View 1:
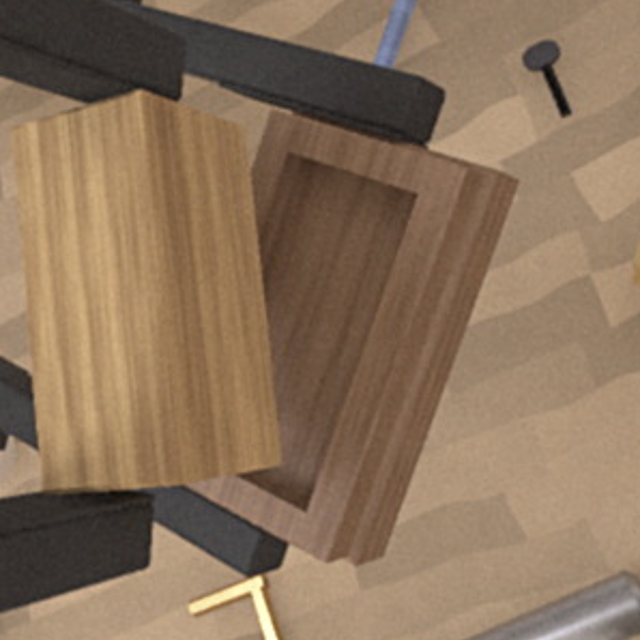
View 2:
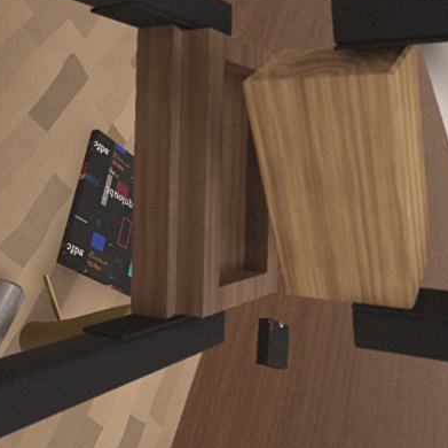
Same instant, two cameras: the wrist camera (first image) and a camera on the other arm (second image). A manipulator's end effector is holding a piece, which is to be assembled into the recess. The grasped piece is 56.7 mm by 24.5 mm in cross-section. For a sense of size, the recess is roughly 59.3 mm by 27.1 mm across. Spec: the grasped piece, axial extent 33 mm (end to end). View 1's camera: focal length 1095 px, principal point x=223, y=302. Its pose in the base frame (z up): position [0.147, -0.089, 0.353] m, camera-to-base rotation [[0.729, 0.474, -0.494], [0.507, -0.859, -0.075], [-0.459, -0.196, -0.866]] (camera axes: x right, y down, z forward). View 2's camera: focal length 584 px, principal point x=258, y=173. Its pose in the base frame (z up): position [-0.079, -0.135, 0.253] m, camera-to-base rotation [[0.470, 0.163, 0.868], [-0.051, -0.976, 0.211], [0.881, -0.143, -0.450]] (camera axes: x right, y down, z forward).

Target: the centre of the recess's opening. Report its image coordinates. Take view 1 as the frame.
x=297, y=329

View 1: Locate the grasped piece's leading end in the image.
x=203, y=303

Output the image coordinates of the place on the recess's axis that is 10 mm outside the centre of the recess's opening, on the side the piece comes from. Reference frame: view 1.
x=269, y=327

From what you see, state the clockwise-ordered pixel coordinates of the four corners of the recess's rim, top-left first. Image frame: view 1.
x=288, y=151, x=418, y=193, x=306, y=513, x=188, y=450

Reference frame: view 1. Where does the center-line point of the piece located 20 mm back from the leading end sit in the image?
x=136, y=299

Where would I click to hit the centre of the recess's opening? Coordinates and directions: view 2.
x=247, y=173

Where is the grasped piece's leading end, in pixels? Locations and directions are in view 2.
x=283, y=173

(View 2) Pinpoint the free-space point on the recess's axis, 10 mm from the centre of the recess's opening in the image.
x=279, y=174

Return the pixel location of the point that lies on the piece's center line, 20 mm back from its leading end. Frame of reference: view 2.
x=360, y=175

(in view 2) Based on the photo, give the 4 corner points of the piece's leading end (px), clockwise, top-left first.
x=242, y=84, x=281, y=52, x=314, y=240, x=284, y=289

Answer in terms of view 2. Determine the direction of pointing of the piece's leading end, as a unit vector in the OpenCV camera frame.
[-0.90, -0.02, 0.44]

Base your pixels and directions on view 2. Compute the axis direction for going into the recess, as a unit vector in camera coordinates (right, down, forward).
[-0.88, -0.02, 0.48]

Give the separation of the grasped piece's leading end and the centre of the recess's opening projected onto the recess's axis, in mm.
16.2

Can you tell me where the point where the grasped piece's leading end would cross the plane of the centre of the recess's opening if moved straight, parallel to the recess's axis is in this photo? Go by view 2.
x=228, y=172

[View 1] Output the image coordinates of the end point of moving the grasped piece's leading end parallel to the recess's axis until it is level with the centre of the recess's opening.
x=251, y=308

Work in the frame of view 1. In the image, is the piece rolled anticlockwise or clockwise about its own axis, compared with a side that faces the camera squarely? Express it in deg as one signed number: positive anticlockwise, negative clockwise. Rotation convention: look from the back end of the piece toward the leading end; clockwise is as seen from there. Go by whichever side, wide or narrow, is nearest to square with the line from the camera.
11.5

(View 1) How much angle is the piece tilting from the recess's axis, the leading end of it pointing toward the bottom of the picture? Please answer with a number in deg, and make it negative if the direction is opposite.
-0.7

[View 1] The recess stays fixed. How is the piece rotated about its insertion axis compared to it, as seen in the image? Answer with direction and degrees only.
counterclockwise 27.9 degrees

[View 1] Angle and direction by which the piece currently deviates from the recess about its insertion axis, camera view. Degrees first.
27.9° counterclockwise

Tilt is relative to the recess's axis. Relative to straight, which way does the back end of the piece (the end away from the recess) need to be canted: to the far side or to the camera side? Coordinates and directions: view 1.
Far side

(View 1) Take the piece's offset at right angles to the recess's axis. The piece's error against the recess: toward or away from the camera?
Away

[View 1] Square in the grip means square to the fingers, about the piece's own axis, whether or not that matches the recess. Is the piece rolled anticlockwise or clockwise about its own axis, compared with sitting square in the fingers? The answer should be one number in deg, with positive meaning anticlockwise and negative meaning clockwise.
11.5

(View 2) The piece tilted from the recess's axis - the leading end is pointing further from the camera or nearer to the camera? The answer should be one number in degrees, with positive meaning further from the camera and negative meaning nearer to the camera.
-2.3

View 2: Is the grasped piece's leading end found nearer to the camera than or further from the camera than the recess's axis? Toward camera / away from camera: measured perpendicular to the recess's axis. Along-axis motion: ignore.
nearer

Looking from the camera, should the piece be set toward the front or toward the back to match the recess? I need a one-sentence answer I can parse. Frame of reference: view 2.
It should be set toward the back.
